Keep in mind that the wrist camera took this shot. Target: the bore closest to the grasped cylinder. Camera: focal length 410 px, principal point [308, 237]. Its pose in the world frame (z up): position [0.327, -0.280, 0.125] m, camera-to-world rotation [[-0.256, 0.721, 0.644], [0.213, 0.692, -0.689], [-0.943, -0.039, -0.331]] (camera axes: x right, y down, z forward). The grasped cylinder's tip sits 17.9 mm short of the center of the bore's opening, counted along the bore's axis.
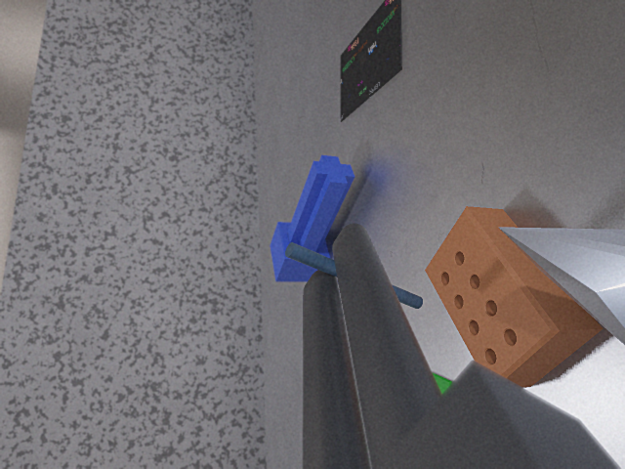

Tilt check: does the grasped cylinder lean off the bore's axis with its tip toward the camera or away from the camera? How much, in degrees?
14° away
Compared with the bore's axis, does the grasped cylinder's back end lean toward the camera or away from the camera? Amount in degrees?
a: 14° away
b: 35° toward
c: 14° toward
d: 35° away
c
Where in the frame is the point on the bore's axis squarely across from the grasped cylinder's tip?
[418, 302]
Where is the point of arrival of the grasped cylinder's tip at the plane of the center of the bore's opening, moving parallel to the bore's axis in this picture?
[458, 302]
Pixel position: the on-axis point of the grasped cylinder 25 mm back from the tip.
[367, 281]
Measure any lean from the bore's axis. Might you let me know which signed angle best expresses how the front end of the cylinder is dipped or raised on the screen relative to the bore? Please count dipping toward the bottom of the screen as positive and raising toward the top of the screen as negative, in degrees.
+17°
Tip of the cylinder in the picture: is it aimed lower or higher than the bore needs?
lower
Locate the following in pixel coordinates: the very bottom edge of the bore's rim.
[458, 308]
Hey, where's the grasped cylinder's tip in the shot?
[417, 302]
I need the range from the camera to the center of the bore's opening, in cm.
16.8 cm
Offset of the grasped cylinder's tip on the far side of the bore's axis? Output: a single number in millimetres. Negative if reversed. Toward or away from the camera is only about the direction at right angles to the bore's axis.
0
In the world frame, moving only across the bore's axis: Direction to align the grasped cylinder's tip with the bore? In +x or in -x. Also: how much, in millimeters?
0 mm
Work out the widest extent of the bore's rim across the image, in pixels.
14
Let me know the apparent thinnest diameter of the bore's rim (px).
9
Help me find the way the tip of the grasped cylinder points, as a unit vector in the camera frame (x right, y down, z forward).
[0.81, 0.35, 0.47]
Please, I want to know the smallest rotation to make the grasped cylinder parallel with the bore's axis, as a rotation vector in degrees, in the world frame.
[-5, 21, 0]
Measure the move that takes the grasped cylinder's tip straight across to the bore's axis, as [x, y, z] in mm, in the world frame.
[-0.1, 0.0, 0.0]
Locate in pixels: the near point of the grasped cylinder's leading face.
[422, 302]
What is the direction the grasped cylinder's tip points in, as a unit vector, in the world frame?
[0.35, 0.09, -0.93]
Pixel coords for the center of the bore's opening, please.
[458, 301]
